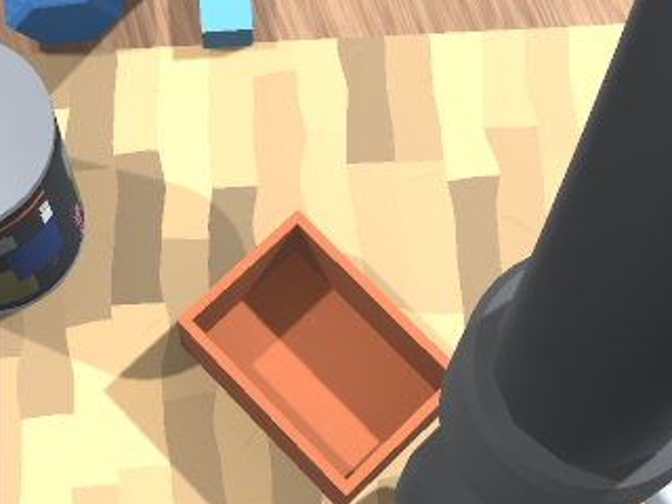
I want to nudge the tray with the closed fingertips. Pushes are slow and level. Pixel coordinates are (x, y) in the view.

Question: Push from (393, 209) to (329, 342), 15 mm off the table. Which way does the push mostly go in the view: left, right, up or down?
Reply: down

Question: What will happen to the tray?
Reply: It slides along with almost no turn.
